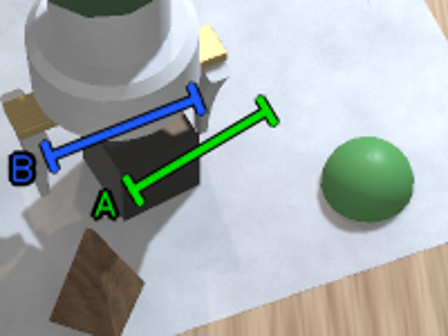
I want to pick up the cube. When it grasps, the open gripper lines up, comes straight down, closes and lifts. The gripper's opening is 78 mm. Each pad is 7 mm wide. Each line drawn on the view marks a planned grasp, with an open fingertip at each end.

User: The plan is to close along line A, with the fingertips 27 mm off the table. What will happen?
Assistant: A finger hits the cube on the way in.
